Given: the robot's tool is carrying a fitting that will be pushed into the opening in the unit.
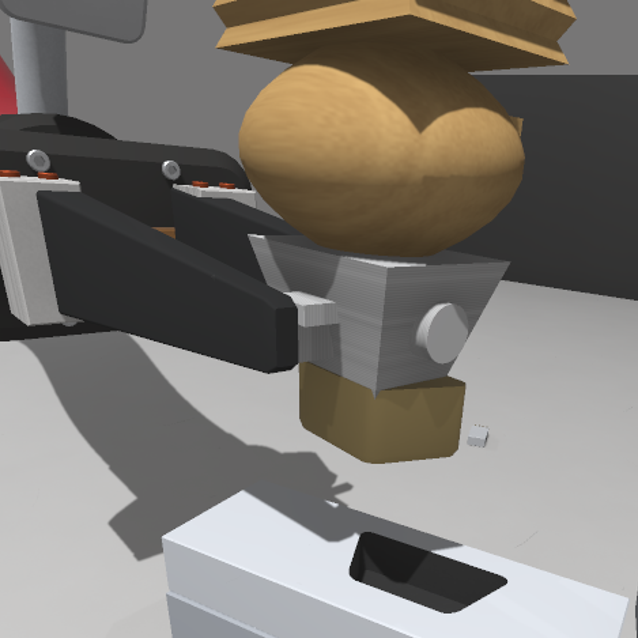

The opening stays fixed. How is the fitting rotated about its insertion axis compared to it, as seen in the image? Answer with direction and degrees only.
clockwise 21 degrees
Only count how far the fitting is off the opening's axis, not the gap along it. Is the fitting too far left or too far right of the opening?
left
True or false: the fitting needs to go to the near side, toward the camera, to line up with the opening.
True
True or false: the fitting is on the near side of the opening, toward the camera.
False
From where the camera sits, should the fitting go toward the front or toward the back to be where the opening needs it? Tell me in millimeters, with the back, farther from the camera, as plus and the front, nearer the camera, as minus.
-6.4 mm
